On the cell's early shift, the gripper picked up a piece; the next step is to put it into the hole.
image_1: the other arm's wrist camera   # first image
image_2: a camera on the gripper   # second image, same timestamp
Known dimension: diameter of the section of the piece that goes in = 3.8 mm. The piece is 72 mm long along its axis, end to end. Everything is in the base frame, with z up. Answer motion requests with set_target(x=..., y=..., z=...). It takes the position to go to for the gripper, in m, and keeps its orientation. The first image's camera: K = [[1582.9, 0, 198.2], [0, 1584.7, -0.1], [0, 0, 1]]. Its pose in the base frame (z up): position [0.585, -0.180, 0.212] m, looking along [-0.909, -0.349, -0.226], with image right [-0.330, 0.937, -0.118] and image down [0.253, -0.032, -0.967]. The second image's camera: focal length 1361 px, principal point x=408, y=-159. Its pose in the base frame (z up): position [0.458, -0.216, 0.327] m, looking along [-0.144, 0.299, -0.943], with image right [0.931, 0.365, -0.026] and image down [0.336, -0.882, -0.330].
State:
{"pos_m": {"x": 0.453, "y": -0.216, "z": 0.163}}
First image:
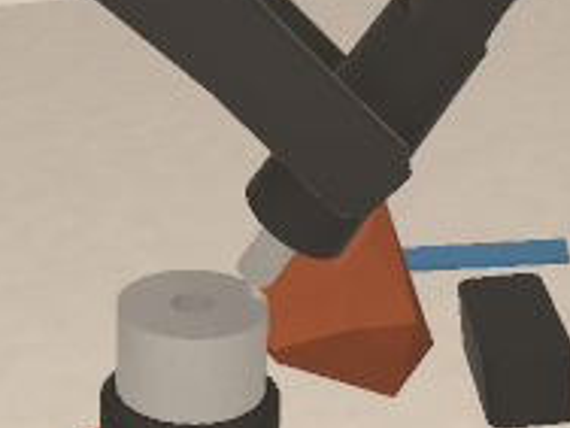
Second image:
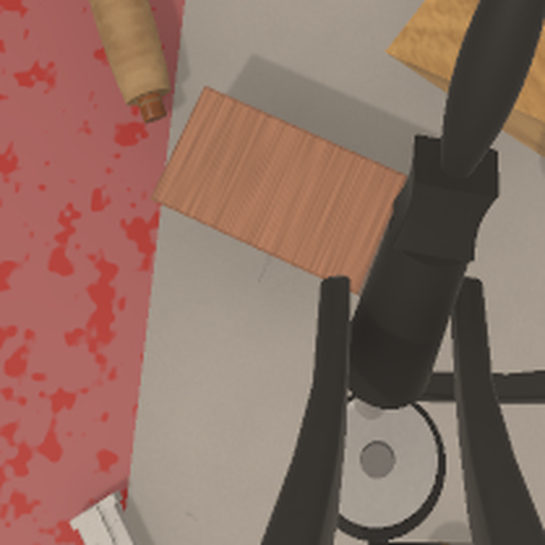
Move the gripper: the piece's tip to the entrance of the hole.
set_target(x=0.456, y=-0.221, z=0.161)
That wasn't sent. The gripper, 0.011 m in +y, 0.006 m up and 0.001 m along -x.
set_target(x=0.452, y=-0.205, z=0.169)
